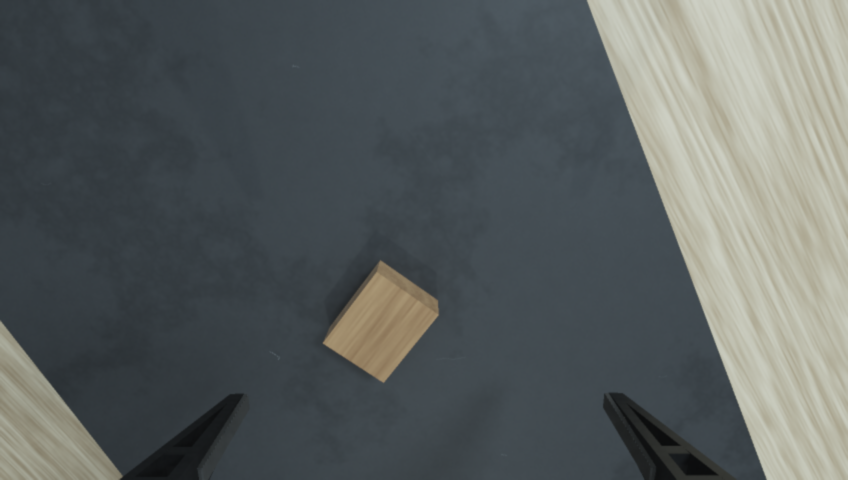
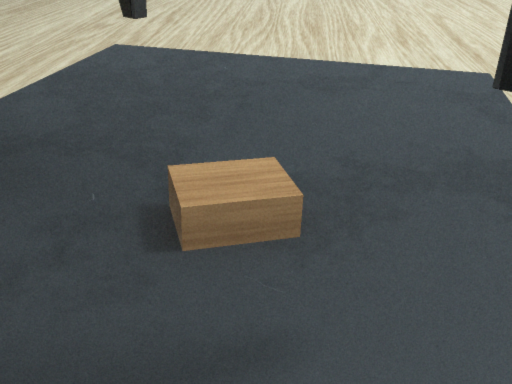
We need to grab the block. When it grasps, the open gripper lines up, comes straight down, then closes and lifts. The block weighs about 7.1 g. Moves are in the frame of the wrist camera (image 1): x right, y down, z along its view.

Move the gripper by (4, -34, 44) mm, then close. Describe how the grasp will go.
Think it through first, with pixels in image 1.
Open fingertips: (303, 266) and (569, 265)
Their height above the table: 3 mm
Way in: clear.
The fingers overlap it by 10 mm from their tips.
They only catch its edge, so the first finger pushes it aside.
Answer: A finger catches its edge, and pushes it aside.

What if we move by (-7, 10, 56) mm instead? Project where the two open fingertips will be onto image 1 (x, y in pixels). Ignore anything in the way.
(282, 379) and (530, 378)

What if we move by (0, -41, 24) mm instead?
(276, 250) and (575, 248)

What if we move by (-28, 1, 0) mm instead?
(147, 405) and (501, 404)
